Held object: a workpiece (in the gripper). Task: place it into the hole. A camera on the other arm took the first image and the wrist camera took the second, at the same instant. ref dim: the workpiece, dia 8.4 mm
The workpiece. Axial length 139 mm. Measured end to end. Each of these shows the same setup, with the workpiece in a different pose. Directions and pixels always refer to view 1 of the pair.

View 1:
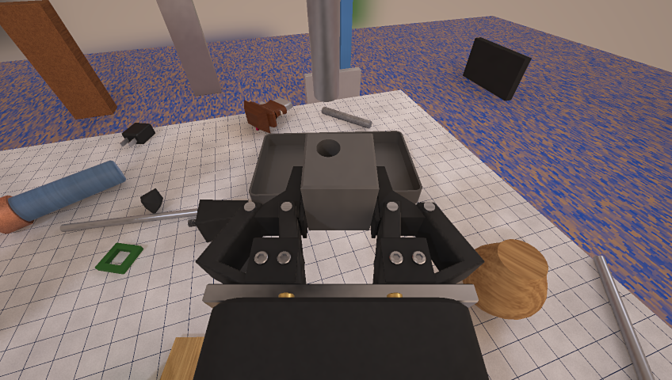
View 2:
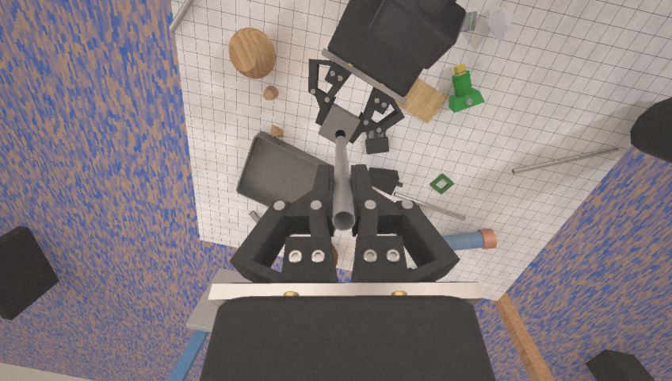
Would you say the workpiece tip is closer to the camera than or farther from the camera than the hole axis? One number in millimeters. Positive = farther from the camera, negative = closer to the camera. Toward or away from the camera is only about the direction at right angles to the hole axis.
0
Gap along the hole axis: 26 mm

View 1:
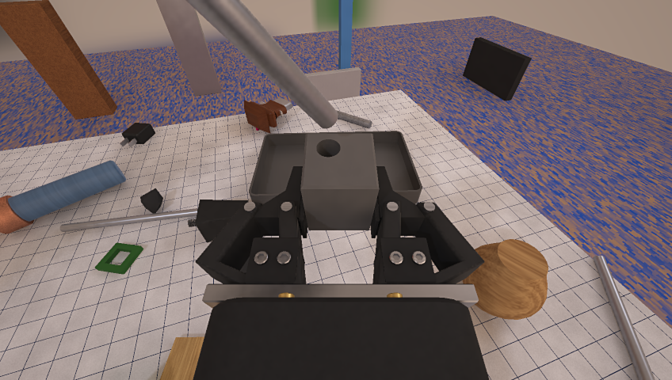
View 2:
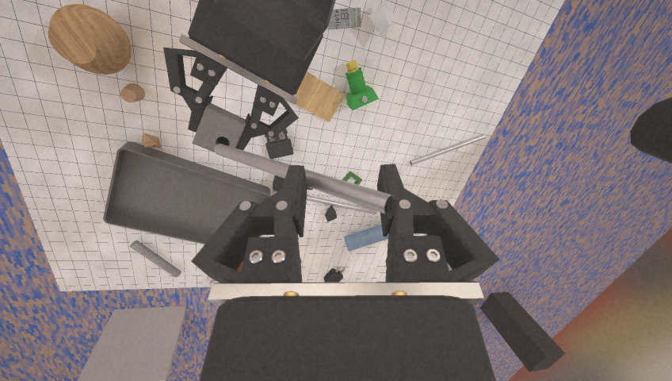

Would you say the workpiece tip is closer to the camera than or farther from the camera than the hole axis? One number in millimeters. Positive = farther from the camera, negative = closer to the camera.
2
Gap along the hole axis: 13 mm

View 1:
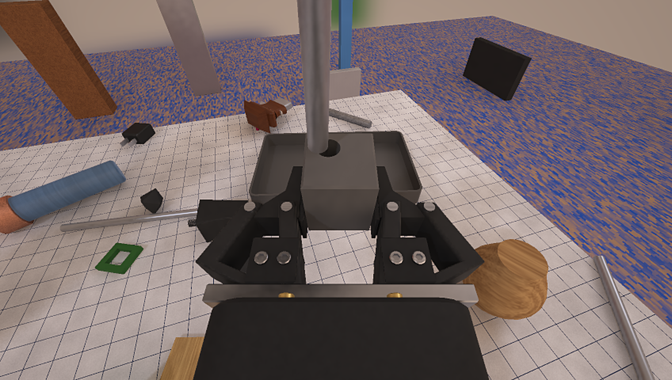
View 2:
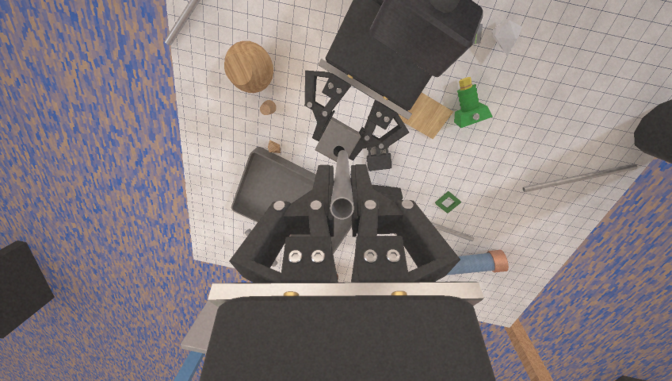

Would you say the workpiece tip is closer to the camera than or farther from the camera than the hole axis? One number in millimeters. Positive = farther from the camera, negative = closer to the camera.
1
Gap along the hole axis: 0 mm

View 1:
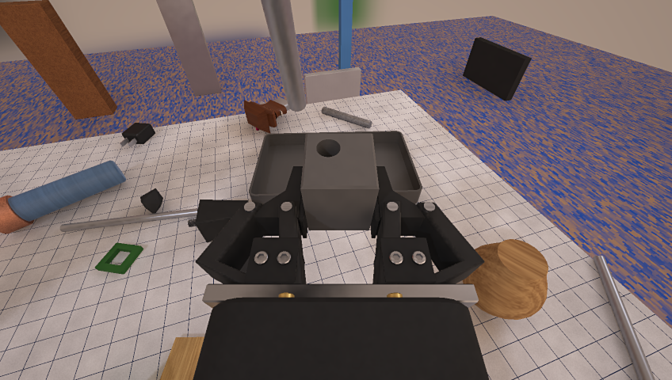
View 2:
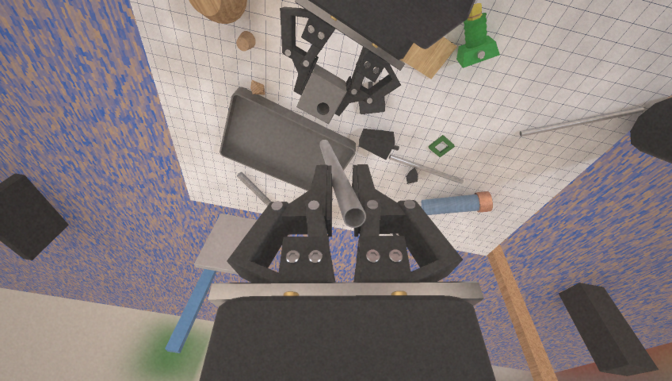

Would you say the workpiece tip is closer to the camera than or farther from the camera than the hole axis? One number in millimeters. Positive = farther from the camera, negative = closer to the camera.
28
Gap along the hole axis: 2 mm

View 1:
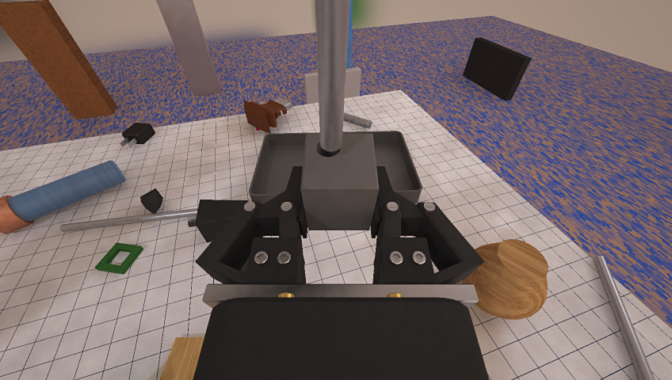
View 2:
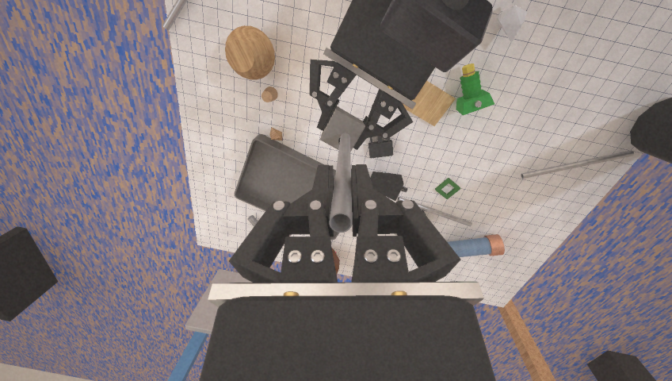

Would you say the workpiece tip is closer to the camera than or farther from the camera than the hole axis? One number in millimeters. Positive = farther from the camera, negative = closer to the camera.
-4
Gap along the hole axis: 7 mm

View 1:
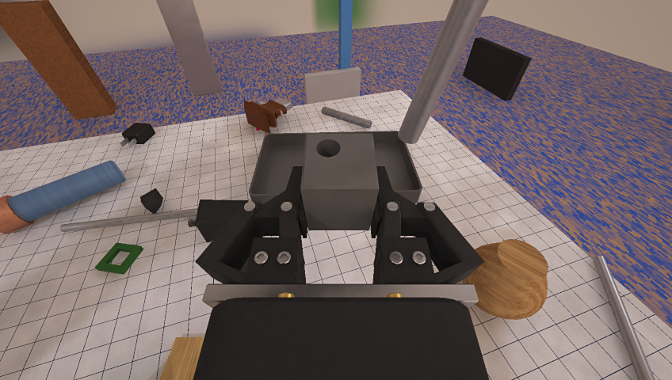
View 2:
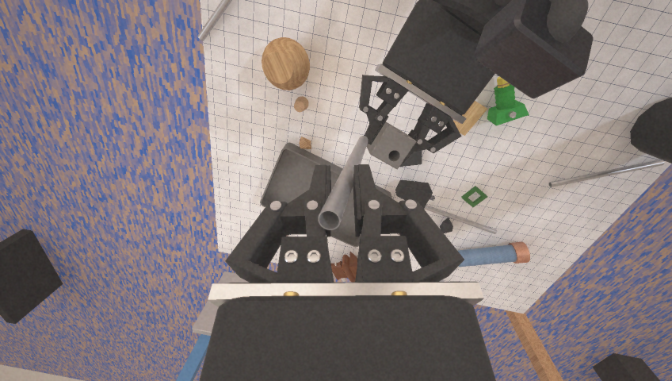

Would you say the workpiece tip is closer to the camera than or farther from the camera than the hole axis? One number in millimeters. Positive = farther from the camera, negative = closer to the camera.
6
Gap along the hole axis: 5 mm
